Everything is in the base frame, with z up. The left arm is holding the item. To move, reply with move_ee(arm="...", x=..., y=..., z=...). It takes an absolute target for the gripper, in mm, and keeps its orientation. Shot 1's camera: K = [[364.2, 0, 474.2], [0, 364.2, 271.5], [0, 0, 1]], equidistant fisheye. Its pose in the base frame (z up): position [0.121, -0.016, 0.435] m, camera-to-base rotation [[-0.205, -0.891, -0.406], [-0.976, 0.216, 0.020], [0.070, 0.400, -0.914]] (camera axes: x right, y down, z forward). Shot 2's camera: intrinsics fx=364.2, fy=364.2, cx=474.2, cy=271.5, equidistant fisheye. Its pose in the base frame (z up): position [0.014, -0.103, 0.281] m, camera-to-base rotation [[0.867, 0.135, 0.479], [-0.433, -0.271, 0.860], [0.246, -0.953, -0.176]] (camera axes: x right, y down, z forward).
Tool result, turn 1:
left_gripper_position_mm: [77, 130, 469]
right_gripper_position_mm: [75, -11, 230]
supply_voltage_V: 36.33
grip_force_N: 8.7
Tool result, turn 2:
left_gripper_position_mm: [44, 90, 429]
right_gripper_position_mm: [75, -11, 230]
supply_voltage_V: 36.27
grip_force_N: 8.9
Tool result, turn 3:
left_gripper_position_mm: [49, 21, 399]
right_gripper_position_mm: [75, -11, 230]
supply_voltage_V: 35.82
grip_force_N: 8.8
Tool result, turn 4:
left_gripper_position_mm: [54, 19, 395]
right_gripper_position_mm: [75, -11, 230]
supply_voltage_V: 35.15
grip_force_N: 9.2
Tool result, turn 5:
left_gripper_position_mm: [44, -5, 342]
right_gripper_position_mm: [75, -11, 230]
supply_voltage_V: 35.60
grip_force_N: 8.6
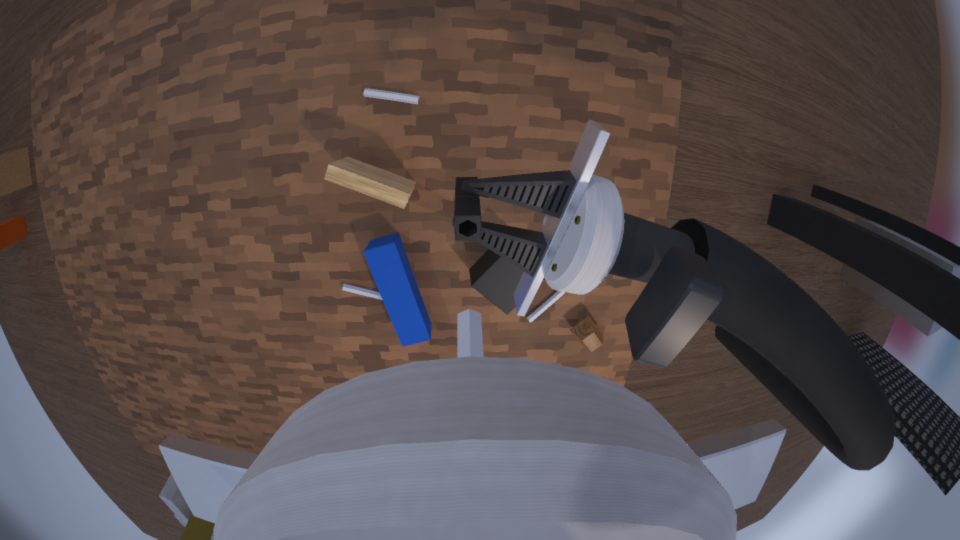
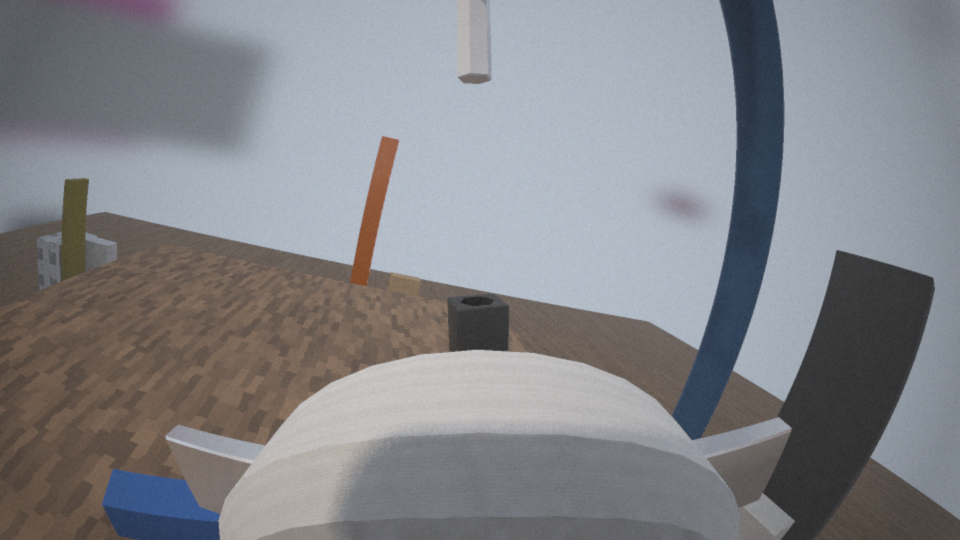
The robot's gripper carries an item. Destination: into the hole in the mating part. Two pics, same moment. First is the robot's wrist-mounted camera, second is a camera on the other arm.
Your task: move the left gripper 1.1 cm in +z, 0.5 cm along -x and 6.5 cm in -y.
move_ee(arm="left", x=39, y=-70, z=353)
